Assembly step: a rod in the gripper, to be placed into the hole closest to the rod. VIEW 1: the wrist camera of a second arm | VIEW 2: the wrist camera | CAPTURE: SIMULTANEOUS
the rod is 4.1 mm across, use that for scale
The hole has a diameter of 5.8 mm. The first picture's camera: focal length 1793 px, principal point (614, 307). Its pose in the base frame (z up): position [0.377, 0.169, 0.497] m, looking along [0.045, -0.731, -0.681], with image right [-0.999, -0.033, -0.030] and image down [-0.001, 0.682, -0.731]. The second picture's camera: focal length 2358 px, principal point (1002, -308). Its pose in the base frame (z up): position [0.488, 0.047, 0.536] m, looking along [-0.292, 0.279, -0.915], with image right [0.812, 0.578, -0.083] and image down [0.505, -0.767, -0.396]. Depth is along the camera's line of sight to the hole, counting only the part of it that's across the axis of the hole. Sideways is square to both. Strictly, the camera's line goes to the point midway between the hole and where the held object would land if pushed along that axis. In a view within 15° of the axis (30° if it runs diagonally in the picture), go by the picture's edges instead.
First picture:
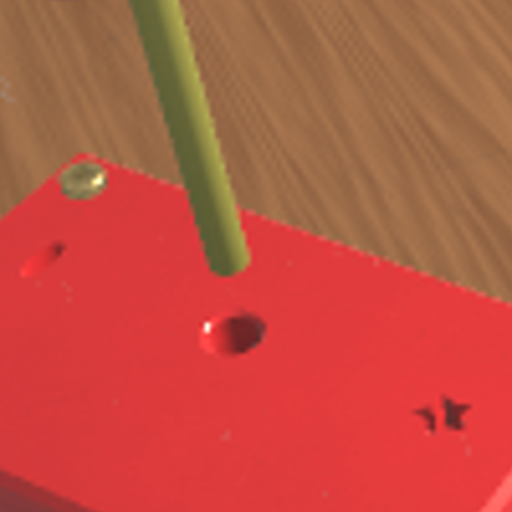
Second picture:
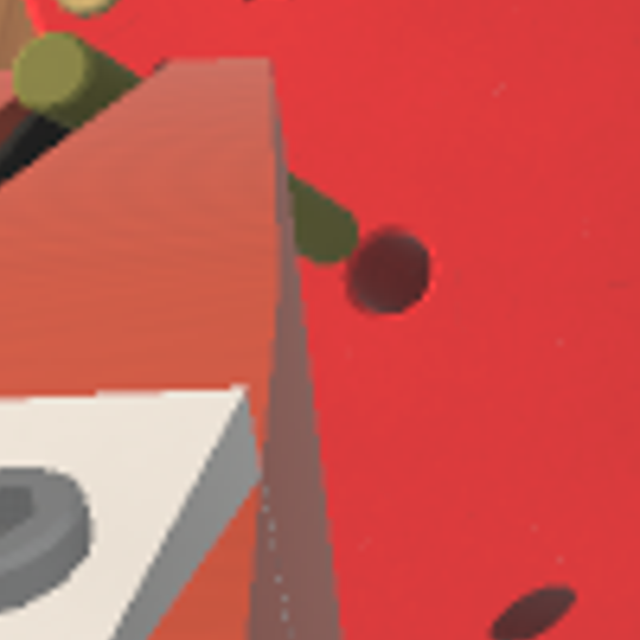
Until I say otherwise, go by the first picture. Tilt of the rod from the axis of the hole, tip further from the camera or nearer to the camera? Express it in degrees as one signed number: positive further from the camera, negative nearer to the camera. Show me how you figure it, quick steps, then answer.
If it were straight, the rod would be seen about 50° from end-on
It's seen about 50° from end-on
Its tail end leans 50 - 50 = 0°
Answer: 0
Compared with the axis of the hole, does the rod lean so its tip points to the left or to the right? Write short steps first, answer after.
Tip at (229, 264)
30 mm back along its center line: (157, 13)
If it were straight, that would be at (169, 9)
The difference has a component of 12.8 px to the left
At about 11.6 px/mm, that's 12.8 / 11.6 = 1.1 mm
Its tail end leans asin(1.1 / 30) = 2° that way, so its tip points to the right
Answer: Right
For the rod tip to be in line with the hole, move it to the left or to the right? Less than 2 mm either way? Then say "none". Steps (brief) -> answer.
Tip at (229, 264), hole at (233, 333)
Gap along the axis ≈ 9.5 mm
Pushed straight in, it lands at (246, 333)
Its miss has a component of 12.5 px to the right
Scale that way ≈ 9.89 px/mm
Offset = 12.5 / 9.89 = 1.3 mm
Answer: none
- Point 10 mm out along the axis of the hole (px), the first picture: (215, 260)
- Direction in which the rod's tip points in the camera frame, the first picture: [0.06, 0.72, 0.69]
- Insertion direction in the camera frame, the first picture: [0.03, 0.73, 0.68]
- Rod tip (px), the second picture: (330, 236)
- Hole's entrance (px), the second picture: (390, 272)
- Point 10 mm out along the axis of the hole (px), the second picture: (342, 246)
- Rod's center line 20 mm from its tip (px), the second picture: (228, 175)
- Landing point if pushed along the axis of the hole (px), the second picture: (376, 260)
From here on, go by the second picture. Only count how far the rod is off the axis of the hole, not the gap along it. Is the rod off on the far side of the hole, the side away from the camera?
Yes
